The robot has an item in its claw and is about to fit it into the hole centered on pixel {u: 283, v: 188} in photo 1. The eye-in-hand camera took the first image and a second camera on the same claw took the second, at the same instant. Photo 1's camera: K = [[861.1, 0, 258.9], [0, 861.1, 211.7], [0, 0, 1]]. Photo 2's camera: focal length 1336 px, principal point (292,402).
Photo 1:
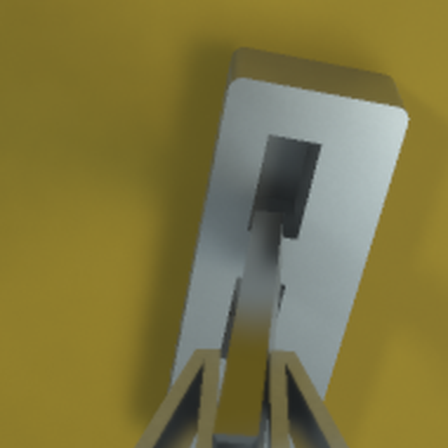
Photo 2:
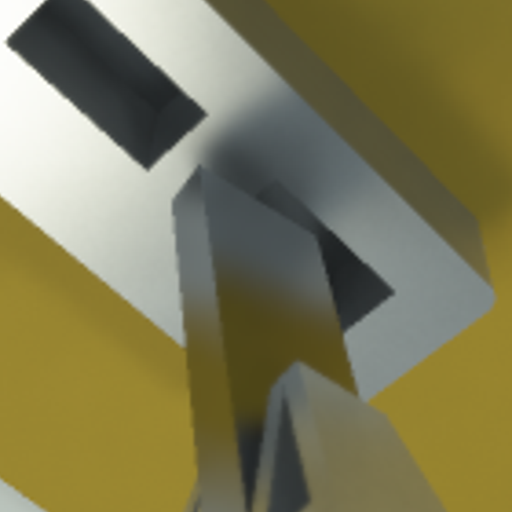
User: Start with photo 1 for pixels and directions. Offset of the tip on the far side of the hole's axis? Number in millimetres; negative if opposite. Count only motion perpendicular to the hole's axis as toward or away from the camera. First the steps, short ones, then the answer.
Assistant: Photo 1: tip at (268,249), hole at (283,188)
Photo 2: tip at (244,216), hole at (306,262)
Let g be the gap along the axis, d the offset away from photo 1's camera, and s the offset to the right in photo 1
s ≈ -3.4 mm
In photo 1 it looks 11.5 mm out along the axis: 0.46 g + 0.89 d + 0.02 s = 11.5
In photo 2 it looks -5.4 mm out along the axis: 0.5 g - 0.48 d + 0.72 s = -5.4
Solving: g = 4.4 mm, d = 10.7 mm
So: 10.7
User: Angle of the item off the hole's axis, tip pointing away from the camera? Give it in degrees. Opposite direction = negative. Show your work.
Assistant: Tip at (268,249)
50 mm back along its center line: (246,402)
If it were straight, that would be at (271,430)
The difference has a component of 26.4 px toward the camera
At about 5.39 px/mm, that's 26.4 / 5.39 = 4.9 mm
Its back end leans asin(4.9 / 50) = 6° that way, so its tip points away from the camera
So: 6
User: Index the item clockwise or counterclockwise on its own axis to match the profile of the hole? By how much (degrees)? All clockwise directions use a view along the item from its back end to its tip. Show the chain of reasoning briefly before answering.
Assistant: Across its tip, its midline runs from (257,248) to (278,249)
Matched to the hole, that would run from (257,247) to (278,251)
So it's rolled about 10° counterclockwise
So: Clockwise, 10°
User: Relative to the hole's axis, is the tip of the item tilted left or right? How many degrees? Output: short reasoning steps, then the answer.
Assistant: Tip at (268,249)
50 mm back along its center line: (246,402)
If it were straight, that would be at (271,430)
The difference has a component of 23.5 px left
At about 7.05 px/mm, that's 23.5 / 7.05 = 3.3 mm
Its back end leans asin(3.3 / 50) = 4° that way, so its tip points right
So: Right, 4°
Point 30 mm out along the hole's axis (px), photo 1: (288,273)
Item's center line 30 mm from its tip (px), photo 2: (271,364)
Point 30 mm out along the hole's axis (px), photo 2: (308,411)
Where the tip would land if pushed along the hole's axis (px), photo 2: (245,198)
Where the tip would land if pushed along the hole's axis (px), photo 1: (267,237)
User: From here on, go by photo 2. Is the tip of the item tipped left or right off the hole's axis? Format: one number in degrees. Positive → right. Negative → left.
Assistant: -7
